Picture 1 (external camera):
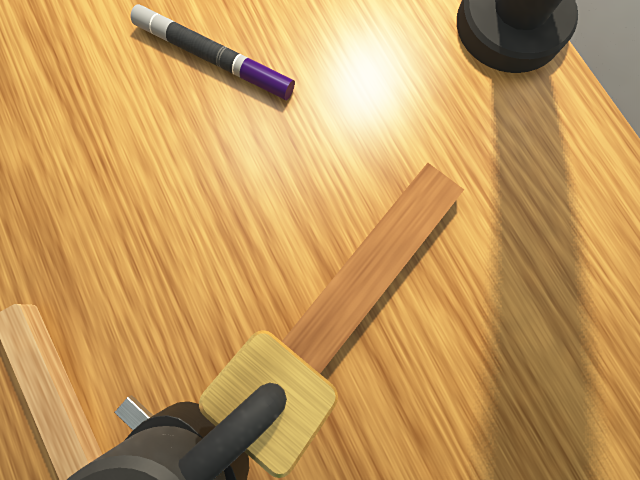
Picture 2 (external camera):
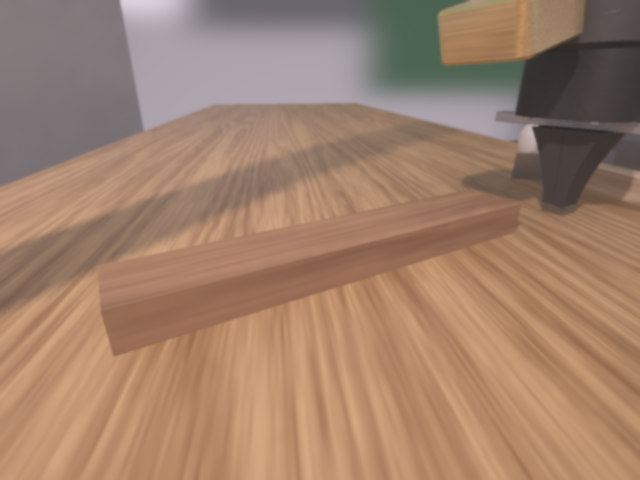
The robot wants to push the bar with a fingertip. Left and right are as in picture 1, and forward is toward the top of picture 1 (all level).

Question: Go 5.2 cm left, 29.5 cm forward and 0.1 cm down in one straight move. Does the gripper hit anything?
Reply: Yes.
